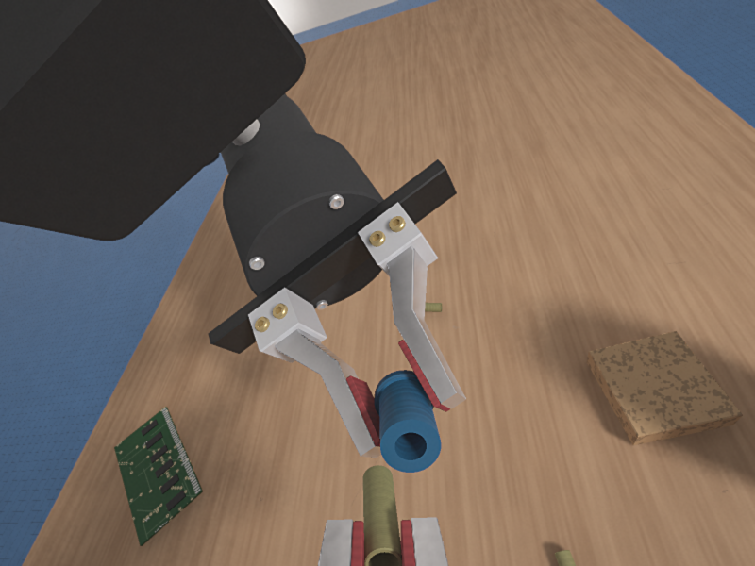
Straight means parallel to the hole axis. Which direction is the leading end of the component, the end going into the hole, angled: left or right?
left
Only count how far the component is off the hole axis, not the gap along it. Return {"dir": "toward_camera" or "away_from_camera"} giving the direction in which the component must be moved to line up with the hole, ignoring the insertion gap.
{"dir": "toward_camera"}
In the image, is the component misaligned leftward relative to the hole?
Yes
